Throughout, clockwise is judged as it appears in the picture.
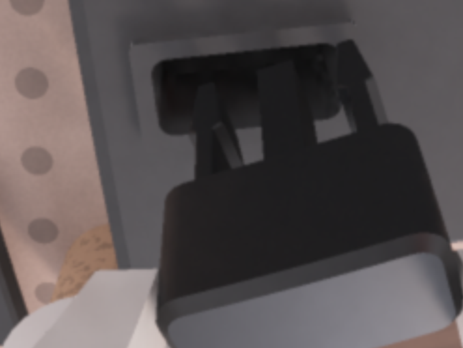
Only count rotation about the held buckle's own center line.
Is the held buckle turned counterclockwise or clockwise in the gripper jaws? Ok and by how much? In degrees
Counterclockwise, 14°

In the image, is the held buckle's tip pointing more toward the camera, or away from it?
Away

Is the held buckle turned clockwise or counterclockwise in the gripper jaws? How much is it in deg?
Counterclockwise, 14°
